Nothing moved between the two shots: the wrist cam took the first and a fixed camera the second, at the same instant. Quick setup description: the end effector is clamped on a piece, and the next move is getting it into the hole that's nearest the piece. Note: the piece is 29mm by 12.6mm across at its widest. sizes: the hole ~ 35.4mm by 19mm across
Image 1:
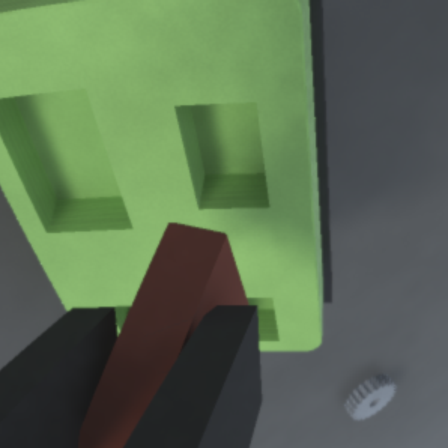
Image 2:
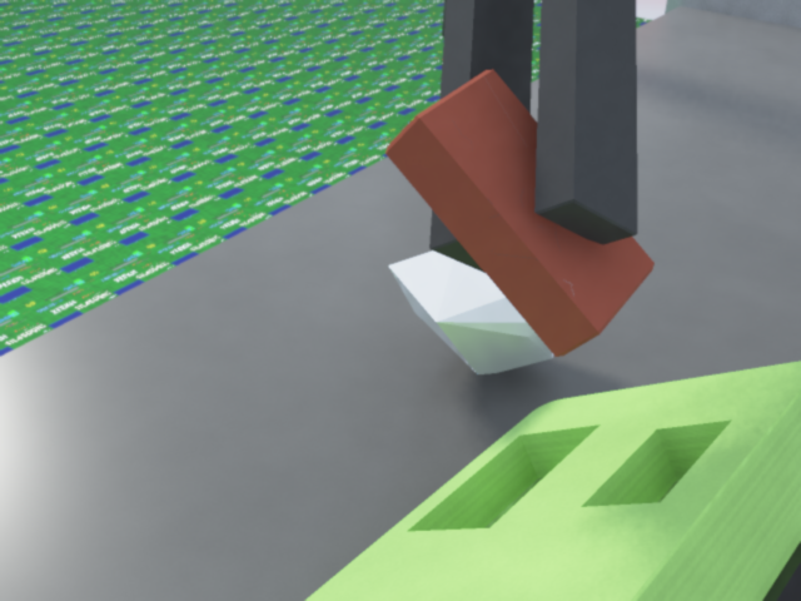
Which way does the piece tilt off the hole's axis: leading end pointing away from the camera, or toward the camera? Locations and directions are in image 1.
toward
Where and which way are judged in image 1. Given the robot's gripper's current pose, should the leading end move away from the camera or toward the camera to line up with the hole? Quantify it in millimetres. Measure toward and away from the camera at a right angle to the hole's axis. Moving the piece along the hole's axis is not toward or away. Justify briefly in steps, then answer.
Image 1: leading end at [212, 262], hole at [224, 159]
Image 2: leading end at [609, 312], hole at [658, 462]
Let g be the gap along the axis, d the offset away from image 1's camera, and s the offset to the right in image 1
s ≈ 0.9 mm
In image 1 it looks 21.9 mm out along the axis: 0.7 g + 0.72 d = 21.9
In image 2 it looks 31.8 mm out along the axis: 0.93 g - 0.23 d - 0.27 s = 31.8
Solving: g = 33.8 mm, d = -2.5 mm
Final answer: away, 2.5 mm
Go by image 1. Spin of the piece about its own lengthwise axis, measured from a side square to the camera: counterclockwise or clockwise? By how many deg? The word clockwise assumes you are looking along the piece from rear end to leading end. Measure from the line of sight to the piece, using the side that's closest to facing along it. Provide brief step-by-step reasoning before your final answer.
Across its leading end, its midline runs from [189, 257] to [236, 267]
Square to the camera, that would run from [189, 253] to [236, 272]
So it's rolled about 22° counterclockwise
Final answer: counterclockwise, 22°
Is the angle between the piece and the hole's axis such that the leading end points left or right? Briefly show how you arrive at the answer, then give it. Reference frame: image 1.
Leading end at [212, 262]
20 mm back along its center line: [179, 346]
If it were straight, that would be at [201, 342]
The difference has a component of 22.5 px left
At about 5.0 px/mm, that's 22.5 / 5.0 = 4.5 mm
Its rear end leans asin(4.5 / 20) = 13° that way, so its leading end points right
Final answer: right
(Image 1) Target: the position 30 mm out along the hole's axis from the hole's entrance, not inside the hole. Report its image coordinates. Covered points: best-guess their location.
[209, 254]
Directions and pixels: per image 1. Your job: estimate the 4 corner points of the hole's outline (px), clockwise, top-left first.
[174, 105], [256, 102], [269, 207], [198, 209]
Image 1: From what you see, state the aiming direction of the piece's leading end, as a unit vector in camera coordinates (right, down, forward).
[0.27, -0.89, 0.37]
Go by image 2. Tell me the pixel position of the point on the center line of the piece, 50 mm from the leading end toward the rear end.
[453, 126]
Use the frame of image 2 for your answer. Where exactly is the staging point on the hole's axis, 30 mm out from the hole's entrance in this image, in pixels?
[605, 333]
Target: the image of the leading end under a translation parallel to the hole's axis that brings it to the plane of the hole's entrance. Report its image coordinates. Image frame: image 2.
[668, 457]
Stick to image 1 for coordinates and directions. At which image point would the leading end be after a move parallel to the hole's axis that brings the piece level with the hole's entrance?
[229, 153]
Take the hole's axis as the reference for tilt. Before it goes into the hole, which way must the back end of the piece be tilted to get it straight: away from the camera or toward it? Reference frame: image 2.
The back end must be tilted 3° toward the camera.
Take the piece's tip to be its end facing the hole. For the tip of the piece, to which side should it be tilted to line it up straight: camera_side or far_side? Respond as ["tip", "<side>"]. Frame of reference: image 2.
["tip", "far_side"]
